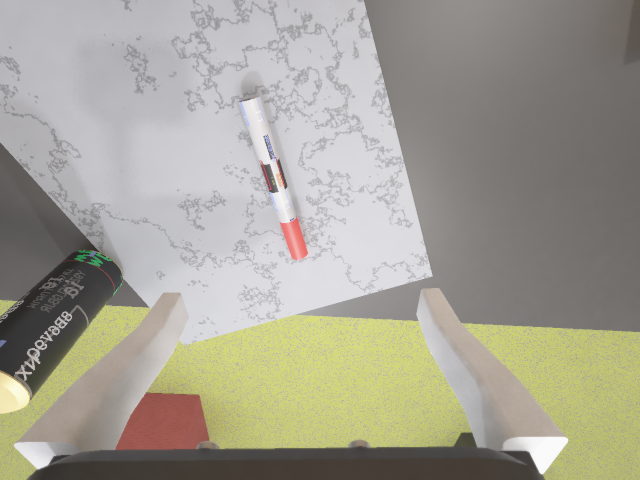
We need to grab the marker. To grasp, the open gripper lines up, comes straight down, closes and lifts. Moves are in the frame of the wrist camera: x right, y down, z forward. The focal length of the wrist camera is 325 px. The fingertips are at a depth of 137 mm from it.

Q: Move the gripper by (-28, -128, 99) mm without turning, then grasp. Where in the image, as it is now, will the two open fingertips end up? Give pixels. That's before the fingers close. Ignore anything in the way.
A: (203, 101) and (338, 98)

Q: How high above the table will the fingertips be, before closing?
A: 6 mm

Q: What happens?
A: It's held firmly, and lifts cleanly.
